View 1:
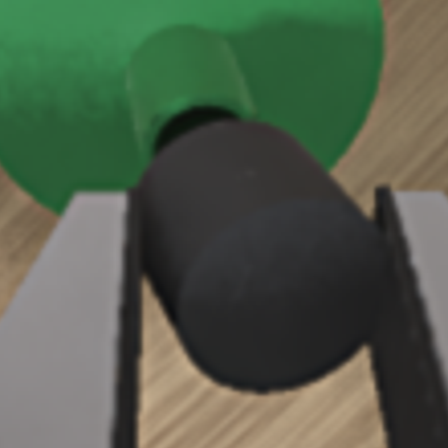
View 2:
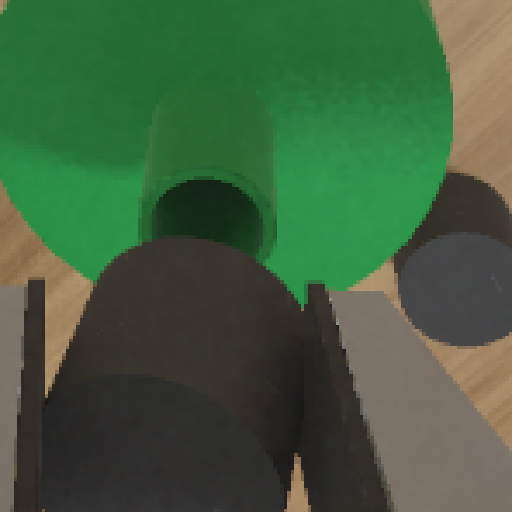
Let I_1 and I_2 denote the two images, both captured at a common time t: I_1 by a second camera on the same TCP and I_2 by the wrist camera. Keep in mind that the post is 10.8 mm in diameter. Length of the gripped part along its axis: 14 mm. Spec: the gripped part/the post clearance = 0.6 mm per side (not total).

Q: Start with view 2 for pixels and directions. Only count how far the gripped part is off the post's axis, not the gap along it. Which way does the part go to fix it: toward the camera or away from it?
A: Toward the camera, 0.8 mm.

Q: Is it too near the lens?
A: No

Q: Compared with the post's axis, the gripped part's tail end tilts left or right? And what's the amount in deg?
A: Left, 9°

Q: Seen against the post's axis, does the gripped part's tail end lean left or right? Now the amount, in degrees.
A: Left, 9°

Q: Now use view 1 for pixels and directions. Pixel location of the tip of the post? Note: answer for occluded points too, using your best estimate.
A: (203, 150)

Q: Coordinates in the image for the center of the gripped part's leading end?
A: (225, 210)

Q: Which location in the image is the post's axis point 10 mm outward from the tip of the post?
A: (220, 207)

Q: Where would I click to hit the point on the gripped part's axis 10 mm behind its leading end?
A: (267, 271)

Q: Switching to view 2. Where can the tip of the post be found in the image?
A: (206, 229)

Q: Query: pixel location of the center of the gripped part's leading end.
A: (199, 334)

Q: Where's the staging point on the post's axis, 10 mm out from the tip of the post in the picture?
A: (202, 307)

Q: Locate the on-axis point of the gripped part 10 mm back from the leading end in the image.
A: (168, 435)

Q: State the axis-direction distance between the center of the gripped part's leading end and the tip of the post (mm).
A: 11.9 mm

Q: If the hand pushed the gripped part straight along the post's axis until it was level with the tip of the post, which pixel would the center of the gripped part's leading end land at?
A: (205, 238)

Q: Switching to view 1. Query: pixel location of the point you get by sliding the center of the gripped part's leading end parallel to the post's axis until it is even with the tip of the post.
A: (204, 141)
